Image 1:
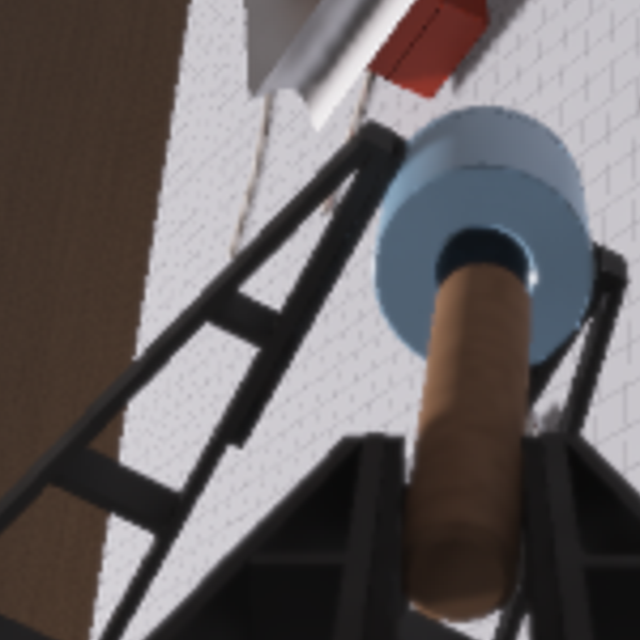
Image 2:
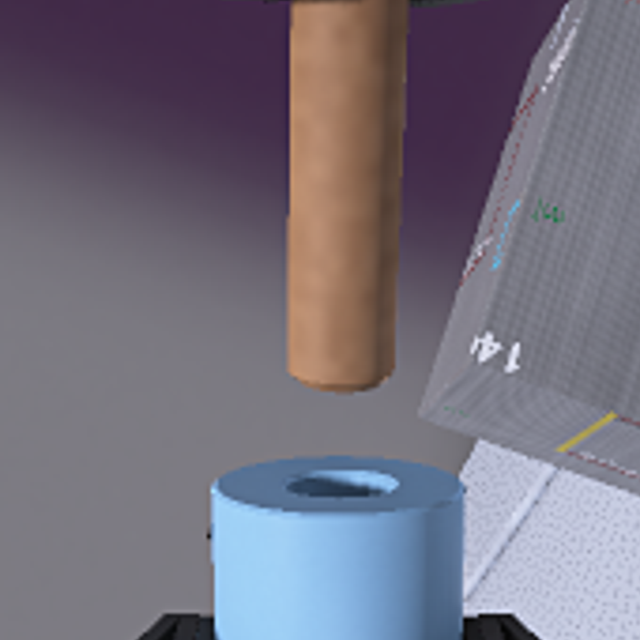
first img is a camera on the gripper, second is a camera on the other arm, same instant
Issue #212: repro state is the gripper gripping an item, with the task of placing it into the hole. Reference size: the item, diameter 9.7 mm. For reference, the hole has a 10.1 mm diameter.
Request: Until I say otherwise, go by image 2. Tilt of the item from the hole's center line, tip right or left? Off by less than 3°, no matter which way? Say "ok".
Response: ok
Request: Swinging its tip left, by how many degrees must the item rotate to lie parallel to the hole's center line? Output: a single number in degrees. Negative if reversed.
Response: -1.4
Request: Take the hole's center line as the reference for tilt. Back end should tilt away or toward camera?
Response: away
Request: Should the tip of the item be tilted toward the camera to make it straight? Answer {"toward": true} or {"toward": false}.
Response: {"toward": true}
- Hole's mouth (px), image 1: x=482, y=274
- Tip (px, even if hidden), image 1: x=484, y=303
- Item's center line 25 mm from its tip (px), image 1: x=472, y=421
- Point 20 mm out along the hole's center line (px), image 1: x=481, y=338
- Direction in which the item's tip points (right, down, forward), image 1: [0.06, -0.52, 0.85]
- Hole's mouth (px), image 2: x=338, y=483
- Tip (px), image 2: x=340, y=380
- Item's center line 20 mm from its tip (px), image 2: x=346, y=153
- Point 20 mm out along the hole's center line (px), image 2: x=338, y=263
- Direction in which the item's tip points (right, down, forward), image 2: [-0.02, 0.89, 0.45]
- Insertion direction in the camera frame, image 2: [0.00, 0.94, 0.34]
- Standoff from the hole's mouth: 10 mm
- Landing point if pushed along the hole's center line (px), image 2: x=340, y=483
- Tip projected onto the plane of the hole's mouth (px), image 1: x=484, y=274
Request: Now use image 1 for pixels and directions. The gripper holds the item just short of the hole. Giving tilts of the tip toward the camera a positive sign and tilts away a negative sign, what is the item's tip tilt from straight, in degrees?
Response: +6.4°
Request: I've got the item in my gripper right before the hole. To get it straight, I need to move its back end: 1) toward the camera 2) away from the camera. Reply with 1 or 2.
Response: 1
